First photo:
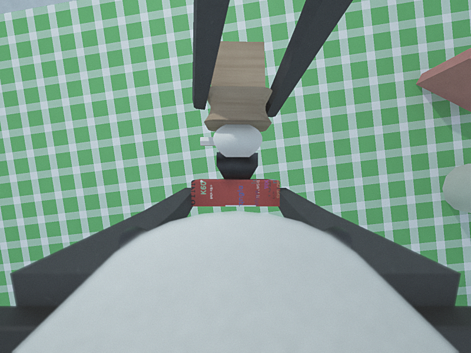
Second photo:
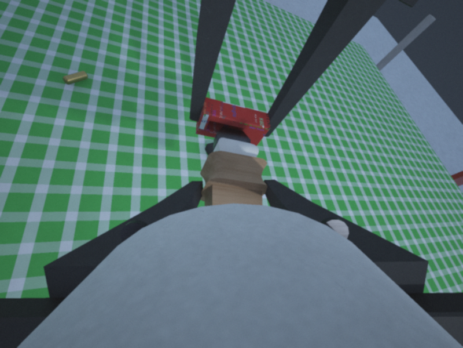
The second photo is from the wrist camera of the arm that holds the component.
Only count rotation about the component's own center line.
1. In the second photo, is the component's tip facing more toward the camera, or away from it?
Away
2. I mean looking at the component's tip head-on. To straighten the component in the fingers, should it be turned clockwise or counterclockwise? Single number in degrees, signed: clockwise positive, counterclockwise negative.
+20
